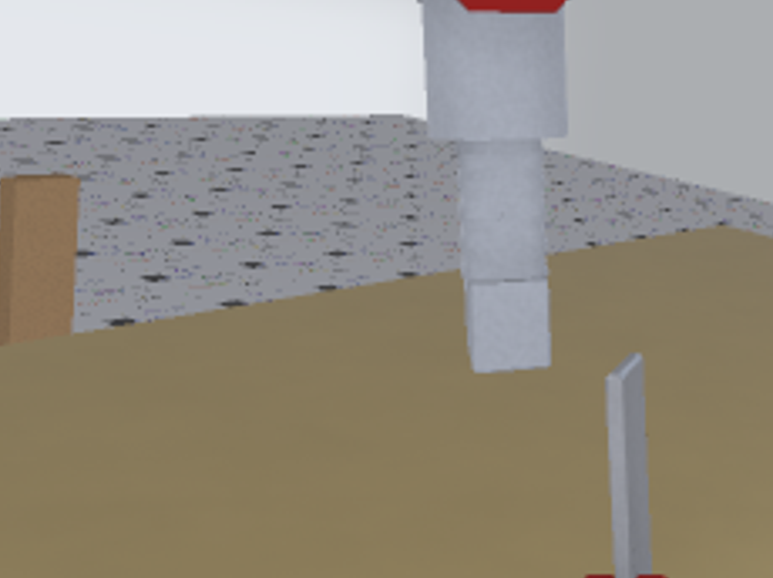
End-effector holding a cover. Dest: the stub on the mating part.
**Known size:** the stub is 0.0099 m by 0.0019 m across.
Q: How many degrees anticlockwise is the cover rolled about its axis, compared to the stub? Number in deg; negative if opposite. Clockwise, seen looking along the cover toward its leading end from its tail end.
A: 23
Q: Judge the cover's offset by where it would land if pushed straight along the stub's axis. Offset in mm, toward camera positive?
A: -5.7 mm
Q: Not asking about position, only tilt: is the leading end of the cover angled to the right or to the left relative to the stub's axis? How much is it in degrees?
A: left, 1°
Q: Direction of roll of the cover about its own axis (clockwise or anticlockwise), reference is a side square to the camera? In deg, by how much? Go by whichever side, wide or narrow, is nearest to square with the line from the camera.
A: anticlockwise, 4°
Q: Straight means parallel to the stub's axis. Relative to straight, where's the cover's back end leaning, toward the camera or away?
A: It's leaning away from the camera.
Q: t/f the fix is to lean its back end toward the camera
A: true
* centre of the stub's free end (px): (624, 363)
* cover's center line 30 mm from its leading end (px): (496, 92)
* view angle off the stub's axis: 75°
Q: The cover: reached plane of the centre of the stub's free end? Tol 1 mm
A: yes
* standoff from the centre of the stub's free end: 0.5 mm
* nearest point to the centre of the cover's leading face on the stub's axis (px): (624, 359)
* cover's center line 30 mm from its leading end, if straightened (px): (491, 92)
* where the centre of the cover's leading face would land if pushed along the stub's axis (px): (508, 359)
